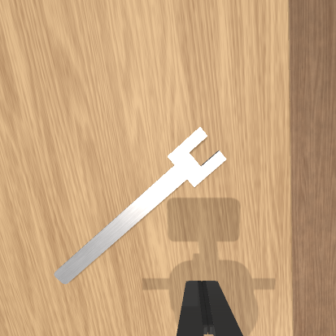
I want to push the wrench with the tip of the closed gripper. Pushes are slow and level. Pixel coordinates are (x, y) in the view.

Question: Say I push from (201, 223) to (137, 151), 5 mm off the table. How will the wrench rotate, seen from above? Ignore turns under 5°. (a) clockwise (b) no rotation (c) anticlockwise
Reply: c
